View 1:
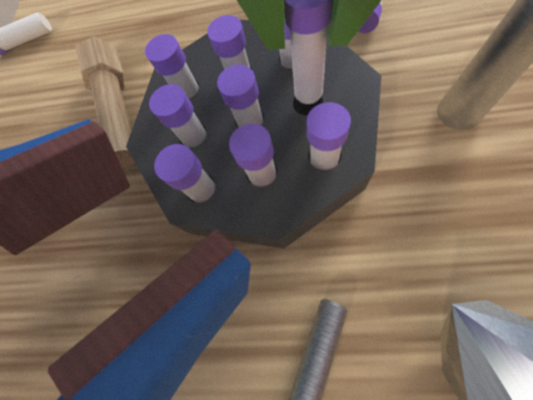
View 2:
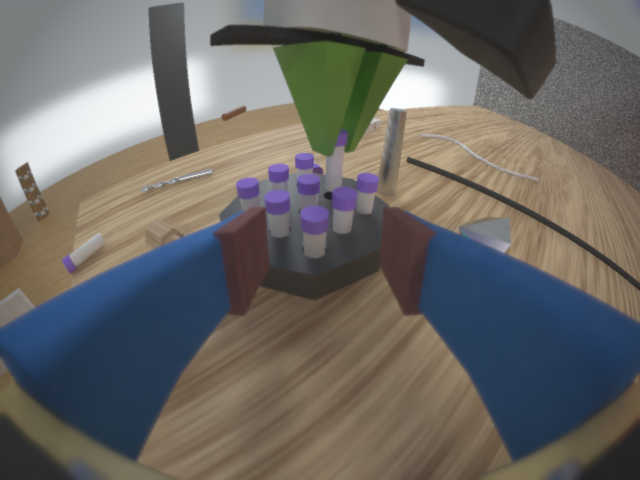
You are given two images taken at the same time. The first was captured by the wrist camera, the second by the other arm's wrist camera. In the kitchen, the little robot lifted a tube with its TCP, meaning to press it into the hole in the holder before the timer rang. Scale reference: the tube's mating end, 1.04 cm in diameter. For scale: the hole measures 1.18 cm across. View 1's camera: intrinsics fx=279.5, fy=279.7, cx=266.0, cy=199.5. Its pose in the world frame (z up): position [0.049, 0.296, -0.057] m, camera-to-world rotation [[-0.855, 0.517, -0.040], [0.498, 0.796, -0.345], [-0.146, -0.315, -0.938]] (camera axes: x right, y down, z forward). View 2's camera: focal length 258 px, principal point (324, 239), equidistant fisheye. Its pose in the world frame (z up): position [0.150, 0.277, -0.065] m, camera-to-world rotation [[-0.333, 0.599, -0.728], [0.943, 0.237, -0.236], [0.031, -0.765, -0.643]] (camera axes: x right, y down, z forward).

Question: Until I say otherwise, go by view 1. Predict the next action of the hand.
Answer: It's lined up and straight, so push it straight in.
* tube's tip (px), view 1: (308, 93)
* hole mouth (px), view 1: (307, 102)
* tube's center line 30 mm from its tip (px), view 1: (308, 19)
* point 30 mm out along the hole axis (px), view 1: (306, 35)
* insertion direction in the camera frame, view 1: [0.15, 0.32, 0.94]
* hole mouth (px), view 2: (332, 195)
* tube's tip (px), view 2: (333, 188)
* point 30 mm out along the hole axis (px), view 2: (334, 152)
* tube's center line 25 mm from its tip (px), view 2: (335, 151)
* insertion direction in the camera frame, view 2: [-0.03, 0.76, 0.64]
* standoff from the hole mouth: 5 mm
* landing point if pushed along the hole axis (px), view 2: (332, 195)
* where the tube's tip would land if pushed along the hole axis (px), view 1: (308, 102)
